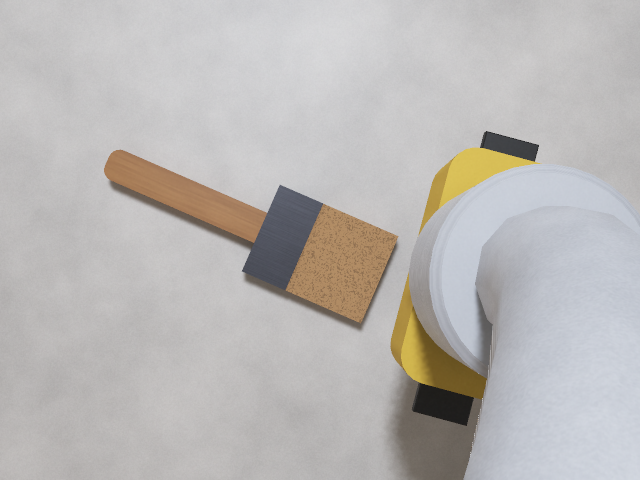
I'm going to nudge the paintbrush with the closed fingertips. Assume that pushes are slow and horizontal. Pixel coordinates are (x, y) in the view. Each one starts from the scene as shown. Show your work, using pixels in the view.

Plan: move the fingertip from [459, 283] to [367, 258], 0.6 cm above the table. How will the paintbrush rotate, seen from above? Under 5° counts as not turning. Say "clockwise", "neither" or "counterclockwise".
Center of mass: [271, 232]
Looking along the push, its line passes 0.1 cm right of the center of mass.
That leaves almost no lever to turn it.
Answer: neither

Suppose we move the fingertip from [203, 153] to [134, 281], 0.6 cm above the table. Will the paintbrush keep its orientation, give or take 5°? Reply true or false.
Center of mass: [271, 232]
Looking along the push, its line passes 5.5 cm right of the center of mass.
Pushing on the right turns it counterclockwise.
Answer: false

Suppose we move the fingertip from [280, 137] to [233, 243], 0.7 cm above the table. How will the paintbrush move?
Center of mass: [271, 232]
Looking along the push, its line passes 1.7 cm right of the center of mass.
Pushing on the right turns it counterclockwise.
Answer: It slides, and turns counterclockwise by about 25° (seen from above).

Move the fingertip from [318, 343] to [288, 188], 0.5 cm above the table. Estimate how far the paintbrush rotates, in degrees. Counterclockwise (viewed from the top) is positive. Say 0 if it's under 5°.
Center of mass: [271, 232]
Looking along the push, its line passes 1.4 cm right of the center of mass.
Pushing on the right turns it counterclockwise.
Answer: 29

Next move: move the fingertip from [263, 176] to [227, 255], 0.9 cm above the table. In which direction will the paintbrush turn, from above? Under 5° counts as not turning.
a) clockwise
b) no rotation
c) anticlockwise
Center of mass: [271, 232]
Looking along the push, its line passes 1.7 cm right of the center of mass.
Pushing on the right turns it counterclockwise.
Answer: c

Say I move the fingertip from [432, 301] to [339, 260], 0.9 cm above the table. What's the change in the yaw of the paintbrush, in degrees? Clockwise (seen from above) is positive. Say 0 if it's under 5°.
Center of mass: [271, 232]
Looking along the push, its line passes 0.1 cm right of the center of mass.
That leaves almost no lever to turn it.
Answer: 0

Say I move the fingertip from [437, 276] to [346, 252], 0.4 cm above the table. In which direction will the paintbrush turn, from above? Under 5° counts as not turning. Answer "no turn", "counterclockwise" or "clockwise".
Center of mass: [271, 232]
Looking along the push, its line passes 0.1 cm right of the center of mass.
That leaves almost no lever to turn it.
Answer: no turn
